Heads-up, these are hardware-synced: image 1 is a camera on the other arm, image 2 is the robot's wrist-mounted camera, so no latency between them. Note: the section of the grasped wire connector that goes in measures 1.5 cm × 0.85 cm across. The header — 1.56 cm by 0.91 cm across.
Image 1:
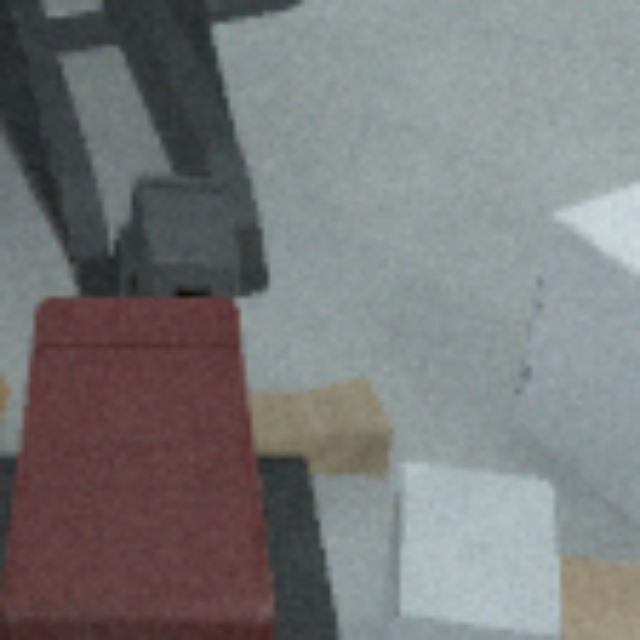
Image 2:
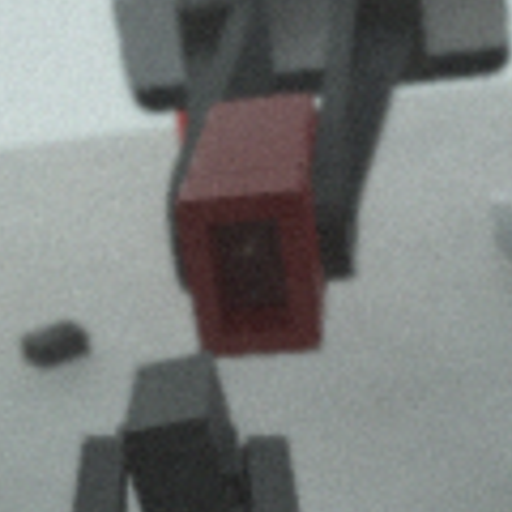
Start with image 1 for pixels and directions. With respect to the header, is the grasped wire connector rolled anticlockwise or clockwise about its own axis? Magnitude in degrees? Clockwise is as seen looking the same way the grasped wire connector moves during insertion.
Anticlockwise, 6°

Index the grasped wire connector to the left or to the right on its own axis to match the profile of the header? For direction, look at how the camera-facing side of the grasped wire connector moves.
Left

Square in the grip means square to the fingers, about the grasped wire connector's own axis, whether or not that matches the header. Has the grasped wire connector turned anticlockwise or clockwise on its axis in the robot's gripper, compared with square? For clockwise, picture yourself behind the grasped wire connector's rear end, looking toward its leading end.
Anticlockwise

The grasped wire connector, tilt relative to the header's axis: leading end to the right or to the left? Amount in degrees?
Right, 5°

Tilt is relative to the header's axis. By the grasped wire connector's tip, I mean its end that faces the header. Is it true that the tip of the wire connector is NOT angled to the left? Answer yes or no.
yes

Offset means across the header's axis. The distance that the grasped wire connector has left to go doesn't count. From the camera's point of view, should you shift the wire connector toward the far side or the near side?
The near side

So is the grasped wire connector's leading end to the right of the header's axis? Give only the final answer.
Yes
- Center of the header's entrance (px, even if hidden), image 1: [137, 423]
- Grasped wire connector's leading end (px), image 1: [187, 330]
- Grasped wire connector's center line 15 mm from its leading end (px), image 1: [170, 254]
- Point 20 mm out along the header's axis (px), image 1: [137, 308]
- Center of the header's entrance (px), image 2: [249, 277]
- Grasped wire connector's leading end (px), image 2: [192, 416]
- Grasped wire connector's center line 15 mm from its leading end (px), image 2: [183, 489]
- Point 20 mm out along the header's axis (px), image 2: [233, 356]
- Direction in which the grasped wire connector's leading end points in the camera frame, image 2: [0.07, -0.30, 0.95]
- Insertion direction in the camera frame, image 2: [0.15, -0.36, 0.92]
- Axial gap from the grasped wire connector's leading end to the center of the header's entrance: 25 mm
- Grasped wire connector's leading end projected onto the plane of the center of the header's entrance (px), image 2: [217, 313]
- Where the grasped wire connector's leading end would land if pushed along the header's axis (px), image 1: [195, 472]

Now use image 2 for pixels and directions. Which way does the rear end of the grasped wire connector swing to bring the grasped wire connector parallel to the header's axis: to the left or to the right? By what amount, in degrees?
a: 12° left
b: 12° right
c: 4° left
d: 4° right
c

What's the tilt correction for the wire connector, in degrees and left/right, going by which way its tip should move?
4° right
